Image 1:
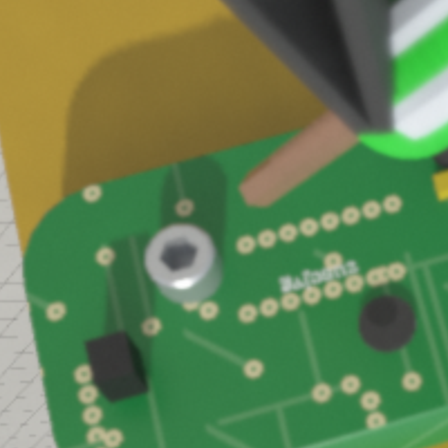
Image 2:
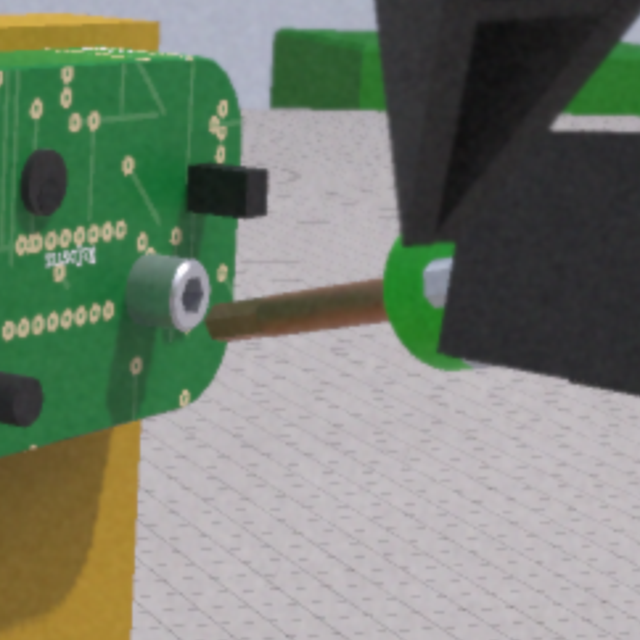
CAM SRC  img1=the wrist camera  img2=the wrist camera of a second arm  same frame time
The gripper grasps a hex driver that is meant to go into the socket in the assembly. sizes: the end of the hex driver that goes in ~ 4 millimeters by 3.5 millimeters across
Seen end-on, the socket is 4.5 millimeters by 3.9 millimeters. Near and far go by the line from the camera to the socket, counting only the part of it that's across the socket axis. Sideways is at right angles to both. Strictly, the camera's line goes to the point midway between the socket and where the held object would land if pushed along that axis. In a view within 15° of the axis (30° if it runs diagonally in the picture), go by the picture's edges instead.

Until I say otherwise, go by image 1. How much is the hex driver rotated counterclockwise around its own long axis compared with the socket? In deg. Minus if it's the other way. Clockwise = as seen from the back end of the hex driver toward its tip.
-13
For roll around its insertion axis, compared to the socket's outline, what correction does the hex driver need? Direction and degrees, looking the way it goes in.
Counterclockwise 13°
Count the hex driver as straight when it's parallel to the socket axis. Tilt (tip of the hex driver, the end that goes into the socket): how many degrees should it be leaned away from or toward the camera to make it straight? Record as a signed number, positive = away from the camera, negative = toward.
-21°
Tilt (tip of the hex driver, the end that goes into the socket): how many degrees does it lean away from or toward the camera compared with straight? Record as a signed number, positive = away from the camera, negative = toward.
21°
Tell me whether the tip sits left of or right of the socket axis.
Right
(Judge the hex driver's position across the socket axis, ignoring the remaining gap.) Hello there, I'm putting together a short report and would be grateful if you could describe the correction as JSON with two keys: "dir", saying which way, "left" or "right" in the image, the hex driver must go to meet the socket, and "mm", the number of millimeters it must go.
{"dir": "left", "mm": 11}
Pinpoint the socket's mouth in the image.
(178,254)
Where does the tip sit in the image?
(256,190)
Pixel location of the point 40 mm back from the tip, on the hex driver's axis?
(409,76)
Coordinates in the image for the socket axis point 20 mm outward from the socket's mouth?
(135,181)
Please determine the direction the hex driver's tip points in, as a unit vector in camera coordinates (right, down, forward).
[-0.50, 0.24, 0.83]
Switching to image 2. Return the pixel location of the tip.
(220,323)
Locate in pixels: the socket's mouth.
(192,296)
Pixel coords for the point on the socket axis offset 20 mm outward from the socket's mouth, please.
(361,321)
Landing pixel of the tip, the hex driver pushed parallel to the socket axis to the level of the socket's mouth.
(135,310)
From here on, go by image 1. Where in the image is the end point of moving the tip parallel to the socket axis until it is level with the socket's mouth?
(272,225)
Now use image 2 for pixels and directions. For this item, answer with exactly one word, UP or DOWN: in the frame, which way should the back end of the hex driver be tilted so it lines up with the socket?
DOWN
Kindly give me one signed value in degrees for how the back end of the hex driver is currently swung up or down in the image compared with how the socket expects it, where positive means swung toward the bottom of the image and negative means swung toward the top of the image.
-9°
